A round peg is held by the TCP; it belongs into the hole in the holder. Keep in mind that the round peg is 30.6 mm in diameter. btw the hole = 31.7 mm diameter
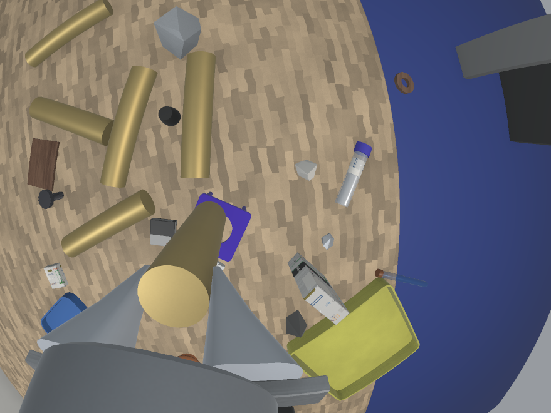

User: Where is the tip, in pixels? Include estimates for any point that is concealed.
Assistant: (208, 217)

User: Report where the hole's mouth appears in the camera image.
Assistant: (215, 228)

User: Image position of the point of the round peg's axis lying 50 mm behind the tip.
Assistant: (200, 235)

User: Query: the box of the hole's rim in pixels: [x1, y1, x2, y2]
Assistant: [198, 212, 232, 244]

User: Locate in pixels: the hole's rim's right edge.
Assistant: (232, 228)

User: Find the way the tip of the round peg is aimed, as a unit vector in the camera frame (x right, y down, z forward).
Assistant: [0.02, -0.32, 0.95]

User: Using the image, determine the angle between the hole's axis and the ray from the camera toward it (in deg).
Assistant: 16°

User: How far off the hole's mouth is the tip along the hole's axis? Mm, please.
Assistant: Unclear at this size: about 0 to 17 mm. A closer look would help.

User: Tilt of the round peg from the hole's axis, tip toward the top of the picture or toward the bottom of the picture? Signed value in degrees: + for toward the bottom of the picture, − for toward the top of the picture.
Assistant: -2

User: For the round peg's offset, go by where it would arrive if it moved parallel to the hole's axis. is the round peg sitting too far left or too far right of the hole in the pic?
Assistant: too far left

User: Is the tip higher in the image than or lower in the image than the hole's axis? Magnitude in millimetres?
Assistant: higher, 12 mm

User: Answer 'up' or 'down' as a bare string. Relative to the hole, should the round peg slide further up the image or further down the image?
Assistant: down

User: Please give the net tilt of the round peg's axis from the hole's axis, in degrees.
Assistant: 2°
